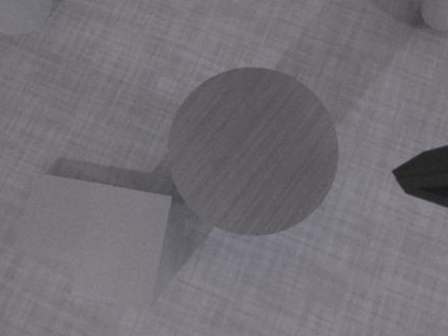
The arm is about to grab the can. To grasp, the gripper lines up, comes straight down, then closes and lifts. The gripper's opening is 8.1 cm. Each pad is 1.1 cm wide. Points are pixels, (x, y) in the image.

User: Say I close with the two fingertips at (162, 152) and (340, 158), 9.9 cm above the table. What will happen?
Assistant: It's held firmly, and lifts cleanly.
